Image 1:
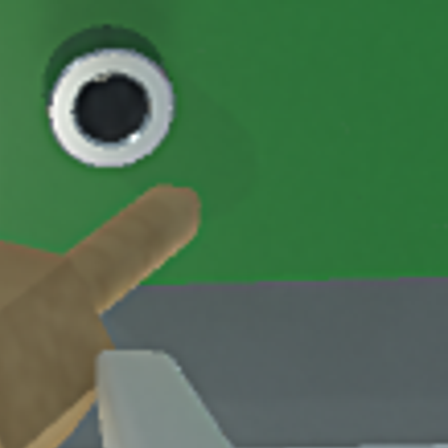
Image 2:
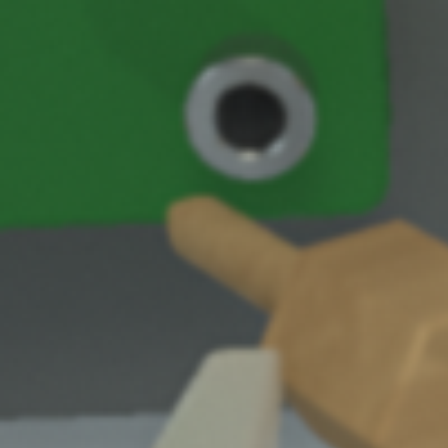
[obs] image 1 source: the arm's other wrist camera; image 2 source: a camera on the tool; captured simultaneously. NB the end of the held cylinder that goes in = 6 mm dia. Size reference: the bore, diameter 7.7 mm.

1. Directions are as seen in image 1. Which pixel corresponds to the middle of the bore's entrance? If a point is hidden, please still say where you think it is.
[111, 110]

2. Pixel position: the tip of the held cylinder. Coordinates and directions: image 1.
[186, 201]

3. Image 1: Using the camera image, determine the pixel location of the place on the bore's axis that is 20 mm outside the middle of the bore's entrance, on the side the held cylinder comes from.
[131, 183]

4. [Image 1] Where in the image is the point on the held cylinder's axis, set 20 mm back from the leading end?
[81, 284]

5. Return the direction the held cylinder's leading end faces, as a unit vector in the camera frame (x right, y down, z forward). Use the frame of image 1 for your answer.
[0.55, -0.40, 0.73]

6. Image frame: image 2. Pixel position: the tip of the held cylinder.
[180, 216]

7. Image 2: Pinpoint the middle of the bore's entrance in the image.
[249, 120]

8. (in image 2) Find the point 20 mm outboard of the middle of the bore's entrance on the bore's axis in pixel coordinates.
[234, 195]

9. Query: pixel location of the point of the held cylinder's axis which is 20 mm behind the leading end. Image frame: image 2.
[290, 286]

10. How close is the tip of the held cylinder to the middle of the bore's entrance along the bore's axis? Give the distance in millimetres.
24.6 mm

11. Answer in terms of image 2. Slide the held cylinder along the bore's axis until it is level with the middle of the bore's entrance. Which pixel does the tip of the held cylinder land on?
[205, 121]

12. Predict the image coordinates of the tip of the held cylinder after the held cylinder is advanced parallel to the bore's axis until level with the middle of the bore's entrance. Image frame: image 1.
[155, 110]

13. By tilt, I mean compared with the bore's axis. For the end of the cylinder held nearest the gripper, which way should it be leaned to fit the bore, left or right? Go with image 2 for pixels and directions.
left

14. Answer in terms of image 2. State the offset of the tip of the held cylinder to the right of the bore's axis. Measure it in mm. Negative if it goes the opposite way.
-4.5

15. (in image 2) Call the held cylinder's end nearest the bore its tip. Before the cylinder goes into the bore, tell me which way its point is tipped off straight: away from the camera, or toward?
Away

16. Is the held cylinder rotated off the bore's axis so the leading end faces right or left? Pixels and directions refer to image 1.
right
